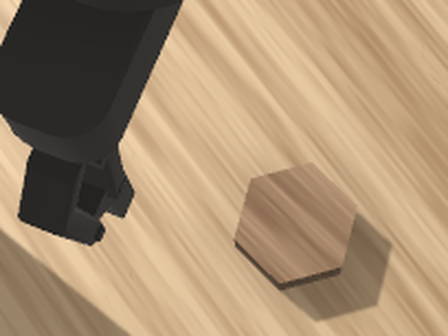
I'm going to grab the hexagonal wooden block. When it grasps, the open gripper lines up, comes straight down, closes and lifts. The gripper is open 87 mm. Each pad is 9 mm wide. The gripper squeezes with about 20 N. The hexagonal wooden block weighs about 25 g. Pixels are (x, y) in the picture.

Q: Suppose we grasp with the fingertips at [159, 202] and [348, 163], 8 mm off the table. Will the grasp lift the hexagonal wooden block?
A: No
